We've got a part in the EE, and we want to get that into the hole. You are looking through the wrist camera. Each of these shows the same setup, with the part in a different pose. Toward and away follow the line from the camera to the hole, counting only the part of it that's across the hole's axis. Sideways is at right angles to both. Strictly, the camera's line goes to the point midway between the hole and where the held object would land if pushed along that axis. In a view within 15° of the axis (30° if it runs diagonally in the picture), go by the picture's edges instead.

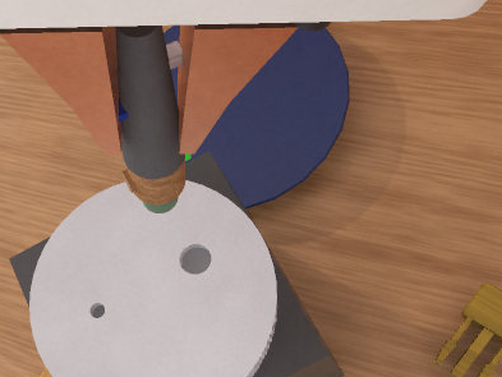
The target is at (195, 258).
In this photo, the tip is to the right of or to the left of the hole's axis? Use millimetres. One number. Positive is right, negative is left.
-1
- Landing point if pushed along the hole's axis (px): (190, 259)

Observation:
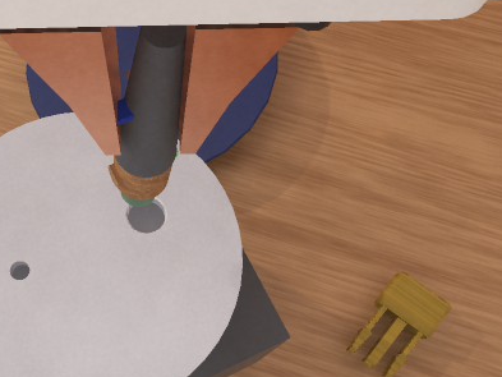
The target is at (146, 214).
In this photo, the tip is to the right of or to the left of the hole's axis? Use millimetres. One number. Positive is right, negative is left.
-2
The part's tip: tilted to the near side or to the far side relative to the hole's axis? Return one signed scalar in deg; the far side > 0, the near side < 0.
0
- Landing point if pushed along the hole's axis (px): (137, 208)

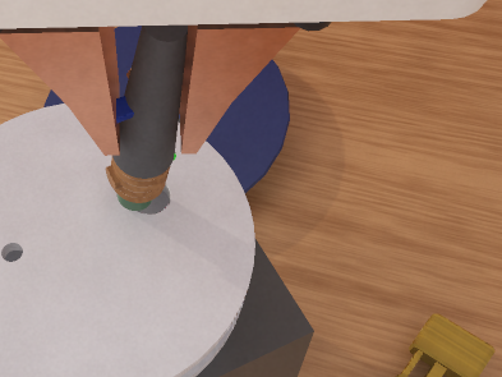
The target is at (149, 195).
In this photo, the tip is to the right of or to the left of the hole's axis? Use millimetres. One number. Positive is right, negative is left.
-3
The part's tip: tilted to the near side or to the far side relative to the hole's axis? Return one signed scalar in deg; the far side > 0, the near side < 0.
10
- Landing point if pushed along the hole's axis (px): (135, 196)

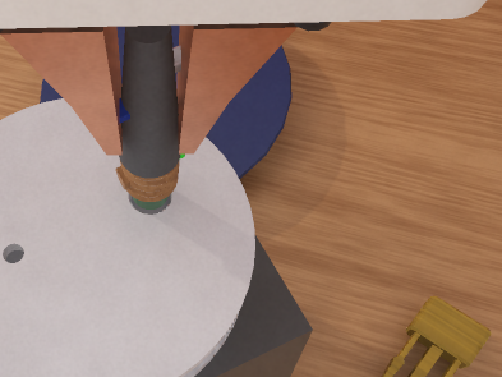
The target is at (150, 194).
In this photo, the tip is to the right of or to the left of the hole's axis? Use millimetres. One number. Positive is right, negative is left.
0
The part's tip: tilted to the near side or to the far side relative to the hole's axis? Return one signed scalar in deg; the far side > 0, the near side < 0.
6
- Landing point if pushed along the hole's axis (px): (150, 194)

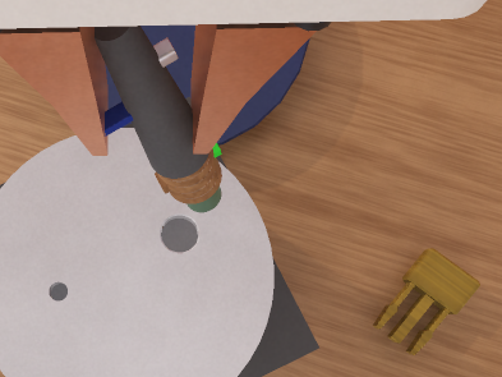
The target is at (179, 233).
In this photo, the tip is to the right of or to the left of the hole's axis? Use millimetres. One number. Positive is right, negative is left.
5
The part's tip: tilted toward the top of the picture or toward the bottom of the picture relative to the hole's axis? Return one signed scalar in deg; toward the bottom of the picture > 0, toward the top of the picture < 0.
10
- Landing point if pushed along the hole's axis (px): (198, 213)

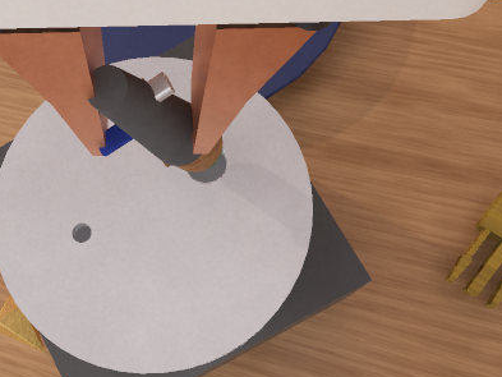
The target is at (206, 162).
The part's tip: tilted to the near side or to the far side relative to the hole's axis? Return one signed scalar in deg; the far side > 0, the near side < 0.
9
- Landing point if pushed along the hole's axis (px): (206, 155)

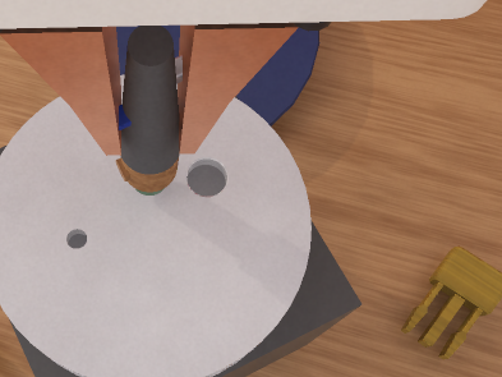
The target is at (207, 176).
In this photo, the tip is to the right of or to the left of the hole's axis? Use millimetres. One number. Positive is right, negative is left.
-13
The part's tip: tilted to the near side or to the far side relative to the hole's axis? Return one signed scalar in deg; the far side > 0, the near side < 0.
6
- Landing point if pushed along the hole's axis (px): (149, 182)

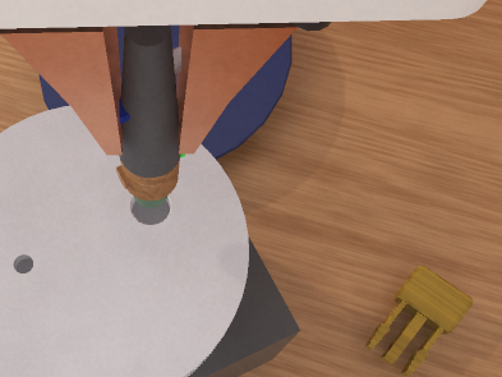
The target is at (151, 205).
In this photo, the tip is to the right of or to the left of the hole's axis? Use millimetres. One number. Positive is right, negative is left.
0
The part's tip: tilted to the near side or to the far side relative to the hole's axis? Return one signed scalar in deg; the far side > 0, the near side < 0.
0
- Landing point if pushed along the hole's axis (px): (151, 205)
